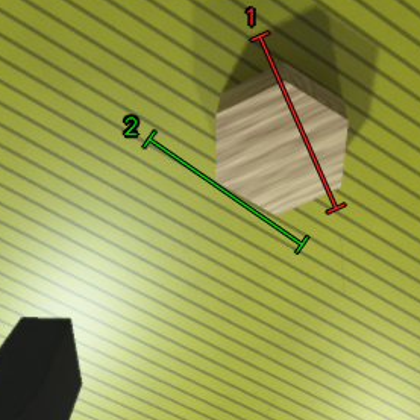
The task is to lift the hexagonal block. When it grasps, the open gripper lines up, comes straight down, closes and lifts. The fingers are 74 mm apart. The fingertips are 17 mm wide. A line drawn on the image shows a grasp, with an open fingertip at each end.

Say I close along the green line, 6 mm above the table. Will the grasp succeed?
No
